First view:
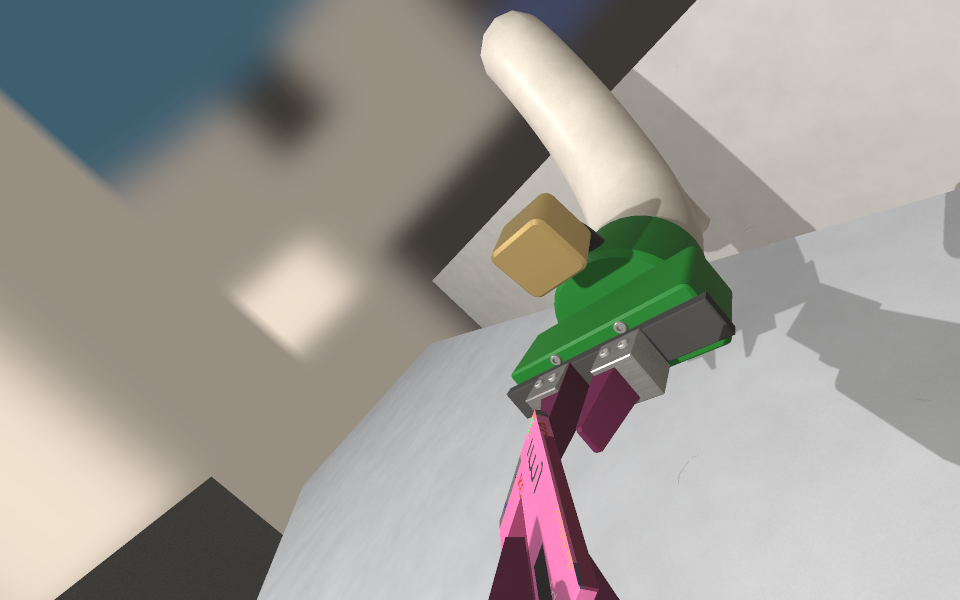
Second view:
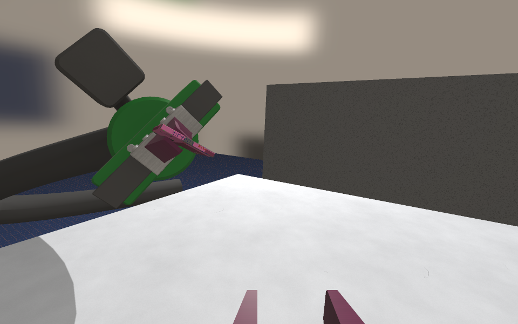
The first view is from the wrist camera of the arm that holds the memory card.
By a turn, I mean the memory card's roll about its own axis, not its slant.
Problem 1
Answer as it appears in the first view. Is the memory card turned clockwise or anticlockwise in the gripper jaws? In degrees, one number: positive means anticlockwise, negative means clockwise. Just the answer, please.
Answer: -14

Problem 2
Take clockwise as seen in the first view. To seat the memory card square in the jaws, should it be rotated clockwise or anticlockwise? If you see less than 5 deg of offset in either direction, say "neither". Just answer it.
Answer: Anticlockwise

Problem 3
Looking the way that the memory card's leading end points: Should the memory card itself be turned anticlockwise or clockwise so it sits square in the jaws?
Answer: Anticlockwise

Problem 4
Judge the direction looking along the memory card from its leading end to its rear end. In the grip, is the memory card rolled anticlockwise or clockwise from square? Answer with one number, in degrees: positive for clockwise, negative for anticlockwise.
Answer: -14
